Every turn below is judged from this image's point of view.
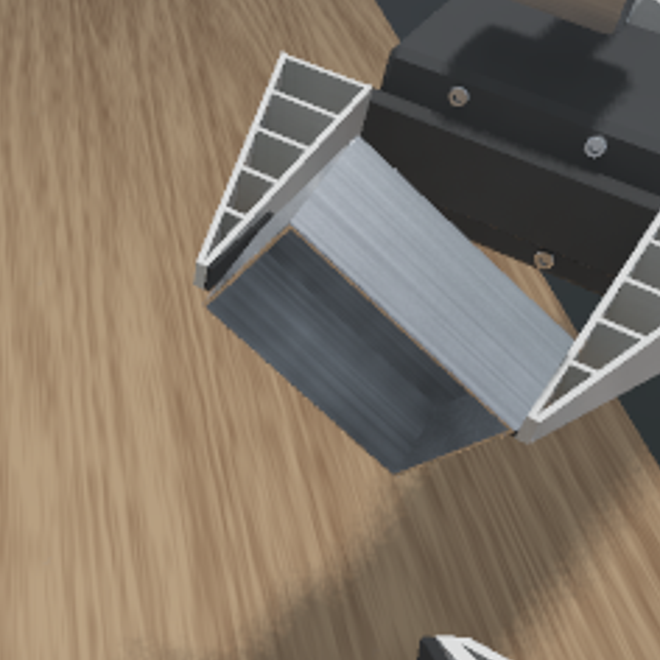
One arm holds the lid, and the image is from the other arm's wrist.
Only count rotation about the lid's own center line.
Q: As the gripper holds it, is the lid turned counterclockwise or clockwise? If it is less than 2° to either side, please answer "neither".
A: clockwise

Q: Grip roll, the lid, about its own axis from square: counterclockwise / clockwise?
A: clockwise
